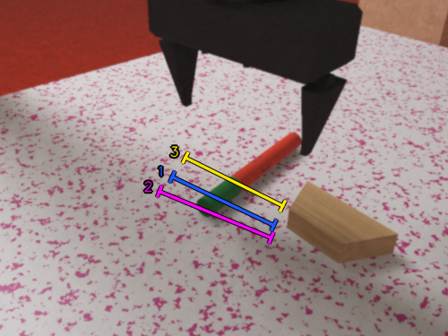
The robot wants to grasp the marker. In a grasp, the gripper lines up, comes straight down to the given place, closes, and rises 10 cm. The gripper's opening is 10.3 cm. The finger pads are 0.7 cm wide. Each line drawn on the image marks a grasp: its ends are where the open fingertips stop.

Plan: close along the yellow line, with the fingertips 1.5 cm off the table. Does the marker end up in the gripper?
No
